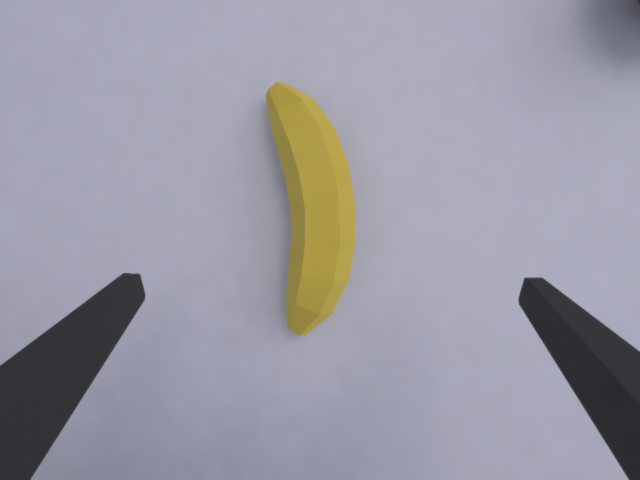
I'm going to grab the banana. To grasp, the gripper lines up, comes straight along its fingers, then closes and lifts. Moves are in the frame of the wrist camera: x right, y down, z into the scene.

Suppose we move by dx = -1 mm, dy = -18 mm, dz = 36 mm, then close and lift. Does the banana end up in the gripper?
No.

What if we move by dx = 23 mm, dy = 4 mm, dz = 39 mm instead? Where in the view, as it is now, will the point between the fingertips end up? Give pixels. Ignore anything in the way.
(387, 285)

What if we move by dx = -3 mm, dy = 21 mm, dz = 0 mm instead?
(318, 361)
